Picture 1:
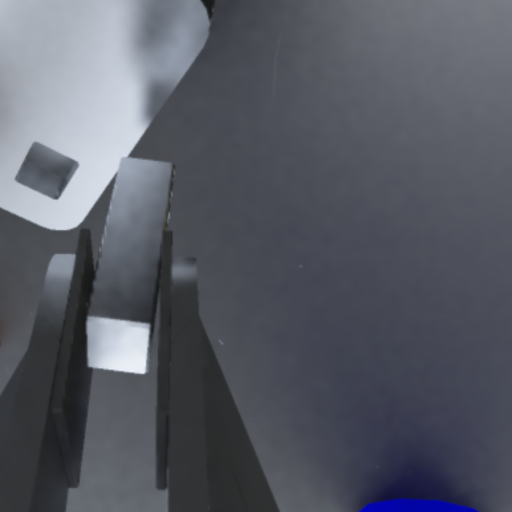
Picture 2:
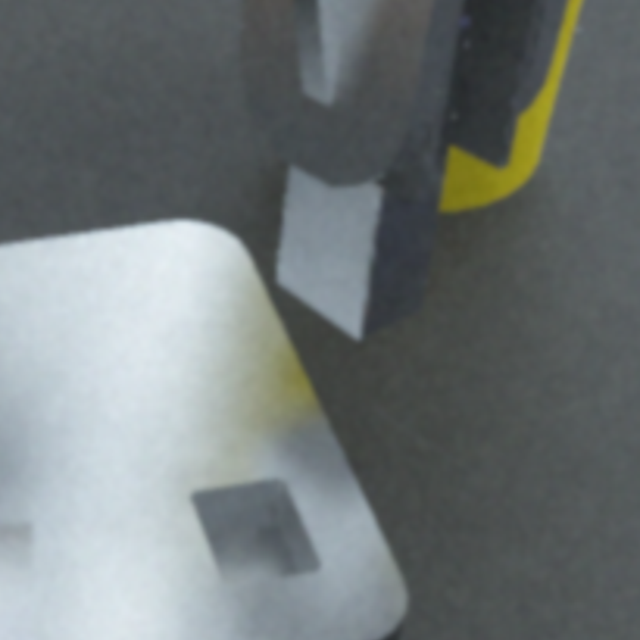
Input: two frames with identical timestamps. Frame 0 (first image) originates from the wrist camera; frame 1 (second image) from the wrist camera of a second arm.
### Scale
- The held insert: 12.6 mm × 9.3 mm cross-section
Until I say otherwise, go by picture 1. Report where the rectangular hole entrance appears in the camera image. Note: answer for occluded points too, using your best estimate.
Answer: (46, 172)

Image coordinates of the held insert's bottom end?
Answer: (146, 185)

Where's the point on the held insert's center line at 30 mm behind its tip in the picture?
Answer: (121, 326)

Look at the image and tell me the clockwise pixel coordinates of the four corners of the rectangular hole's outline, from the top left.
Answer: (34, 140), (80, 163), (57, 201), (13, 180)

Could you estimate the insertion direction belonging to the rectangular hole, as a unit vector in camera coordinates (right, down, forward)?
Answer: [0.15, -0.74, 0.65]

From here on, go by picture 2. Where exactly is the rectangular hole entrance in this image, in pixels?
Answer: (254, 530)

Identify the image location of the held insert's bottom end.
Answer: (348, 297)

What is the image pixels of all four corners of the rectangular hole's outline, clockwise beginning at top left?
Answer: (187, 491), (283, 476), (324, 570), (224, 587)

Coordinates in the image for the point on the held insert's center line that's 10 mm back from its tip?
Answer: (360, 216)

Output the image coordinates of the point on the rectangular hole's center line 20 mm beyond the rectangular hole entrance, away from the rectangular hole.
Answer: (270, 378)

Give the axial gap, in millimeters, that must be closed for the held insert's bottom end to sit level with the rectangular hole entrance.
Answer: 11 mm

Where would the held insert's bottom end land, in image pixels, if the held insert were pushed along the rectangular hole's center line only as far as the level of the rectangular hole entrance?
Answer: (338, 377)

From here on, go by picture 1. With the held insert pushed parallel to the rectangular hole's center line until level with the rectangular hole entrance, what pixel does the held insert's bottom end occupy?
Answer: (156, 144)

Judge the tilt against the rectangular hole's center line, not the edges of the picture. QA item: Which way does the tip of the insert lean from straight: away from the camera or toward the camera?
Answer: The tip leans 2.5° away from the camera.

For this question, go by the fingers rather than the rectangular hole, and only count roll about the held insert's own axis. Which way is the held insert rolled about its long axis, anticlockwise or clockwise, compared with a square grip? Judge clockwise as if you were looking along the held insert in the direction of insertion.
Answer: clockwise

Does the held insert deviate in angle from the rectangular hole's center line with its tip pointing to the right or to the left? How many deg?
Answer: left, 2.2°

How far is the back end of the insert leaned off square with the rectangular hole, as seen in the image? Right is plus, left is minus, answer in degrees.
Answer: 2.2°

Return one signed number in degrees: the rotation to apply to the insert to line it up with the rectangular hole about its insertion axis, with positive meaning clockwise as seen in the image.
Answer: 24.3

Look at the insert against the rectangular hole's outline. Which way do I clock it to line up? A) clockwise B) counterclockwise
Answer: A

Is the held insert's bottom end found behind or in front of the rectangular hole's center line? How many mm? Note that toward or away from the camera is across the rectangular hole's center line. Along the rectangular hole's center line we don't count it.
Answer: in front, 17 mm

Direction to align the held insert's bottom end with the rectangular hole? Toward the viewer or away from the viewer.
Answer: away

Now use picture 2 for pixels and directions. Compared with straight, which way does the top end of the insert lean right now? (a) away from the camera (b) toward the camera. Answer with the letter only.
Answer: a

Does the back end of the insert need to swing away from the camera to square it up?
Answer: No

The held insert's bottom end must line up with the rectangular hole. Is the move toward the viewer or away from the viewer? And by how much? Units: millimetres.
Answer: toward, 24 mm

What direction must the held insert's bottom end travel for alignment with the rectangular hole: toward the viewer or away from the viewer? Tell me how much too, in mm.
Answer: toward, 24 mm
